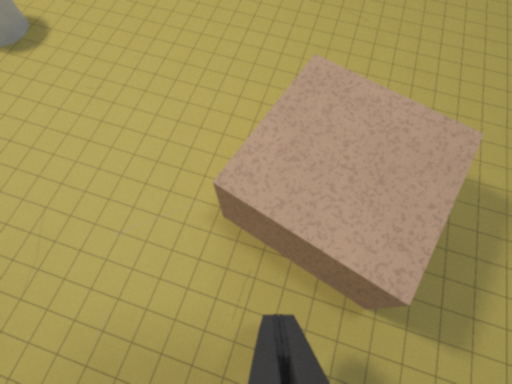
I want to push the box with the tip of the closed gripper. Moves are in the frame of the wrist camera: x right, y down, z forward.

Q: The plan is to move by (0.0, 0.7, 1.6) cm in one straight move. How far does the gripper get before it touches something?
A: All the way
